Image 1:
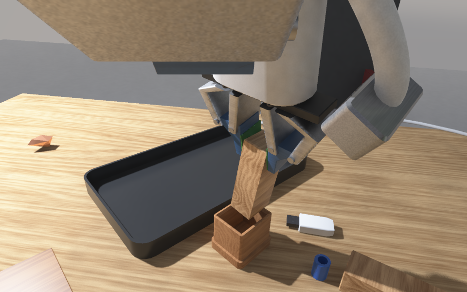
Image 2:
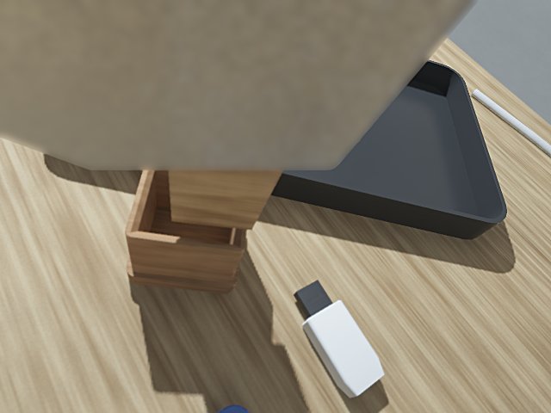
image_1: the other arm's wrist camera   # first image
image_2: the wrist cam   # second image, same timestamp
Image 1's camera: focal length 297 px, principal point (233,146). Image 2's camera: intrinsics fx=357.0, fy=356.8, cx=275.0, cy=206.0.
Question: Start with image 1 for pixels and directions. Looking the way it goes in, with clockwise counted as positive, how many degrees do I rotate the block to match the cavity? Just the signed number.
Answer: +2
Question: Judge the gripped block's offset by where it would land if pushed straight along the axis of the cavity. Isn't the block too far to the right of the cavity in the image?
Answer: Yes
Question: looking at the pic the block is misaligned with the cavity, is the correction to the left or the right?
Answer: to the left
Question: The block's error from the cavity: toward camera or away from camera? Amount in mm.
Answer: Away from camera, 5 mm.
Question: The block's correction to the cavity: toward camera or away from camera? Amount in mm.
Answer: Toward camera, 5 mm.
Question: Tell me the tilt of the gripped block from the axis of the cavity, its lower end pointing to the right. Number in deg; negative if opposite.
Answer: -7
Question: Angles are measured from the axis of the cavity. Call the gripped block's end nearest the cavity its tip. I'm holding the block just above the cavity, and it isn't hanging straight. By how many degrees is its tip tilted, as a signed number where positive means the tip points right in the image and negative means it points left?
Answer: -7°
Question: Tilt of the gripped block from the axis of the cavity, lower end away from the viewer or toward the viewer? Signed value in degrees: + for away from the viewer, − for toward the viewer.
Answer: +6
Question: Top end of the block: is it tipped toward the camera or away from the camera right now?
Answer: toward
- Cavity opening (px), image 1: (243,214)
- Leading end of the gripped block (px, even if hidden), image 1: (249,205)
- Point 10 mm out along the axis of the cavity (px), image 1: (243,204)
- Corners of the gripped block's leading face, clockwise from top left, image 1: (231,205), (250,192), (266,205), (248,219)
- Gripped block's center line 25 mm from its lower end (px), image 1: (254,184)
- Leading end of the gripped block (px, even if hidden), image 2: (215,198)
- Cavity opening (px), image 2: (193,202)
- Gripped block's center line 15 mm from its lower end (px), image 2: (219,178)
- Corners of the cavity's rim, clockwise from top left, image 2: (154,165), (241,180), (235,242), (137,228)
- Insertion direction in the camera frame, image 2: [-0.25, 0.53, 0.81]
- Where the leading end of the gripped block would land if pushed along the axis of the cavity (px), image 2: (213,206)
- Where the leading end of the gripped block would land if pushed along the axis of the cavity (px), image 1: (249,210)
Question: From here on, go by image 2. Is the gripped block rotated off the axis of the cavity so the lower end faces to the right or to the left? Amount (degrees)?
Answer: 0 deg
